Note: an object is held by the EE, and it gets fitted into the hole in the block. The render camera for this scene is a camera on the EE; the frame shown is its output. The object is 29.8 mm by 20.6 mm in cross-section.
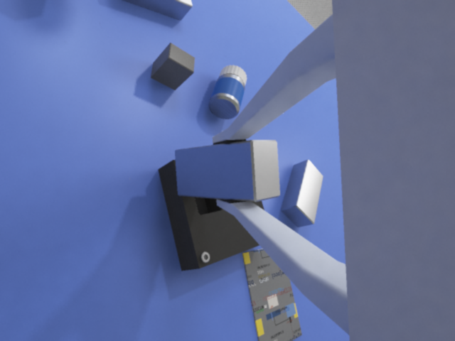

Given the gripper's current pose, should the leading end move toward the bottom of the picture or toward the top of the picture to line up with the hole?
down
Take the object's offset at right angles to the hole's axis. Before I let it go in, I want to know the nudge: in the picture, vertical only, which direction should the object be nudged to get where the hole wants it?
Down
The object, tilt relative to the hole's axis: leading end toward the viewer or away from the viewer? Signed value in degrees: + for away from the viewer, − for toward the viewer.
6
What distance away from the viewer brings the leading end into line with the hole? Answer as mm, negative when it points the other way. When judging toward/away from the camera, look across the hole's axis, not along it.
11
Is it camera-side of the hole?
Yes.
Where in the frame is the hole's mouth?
x=206, y=191
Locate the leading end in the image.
x=188, y=171
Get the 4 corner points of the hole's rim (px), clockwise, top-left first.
x=188, y=172, x=211, y=170, x=222, y=210, x=199, y=215
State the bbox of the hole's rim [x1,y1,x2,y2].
[188, 170, 222, 215]
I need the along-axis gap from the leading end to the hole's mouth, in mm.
6 mm
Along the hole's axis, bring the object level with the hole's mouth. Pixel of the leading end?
x=183, y=174
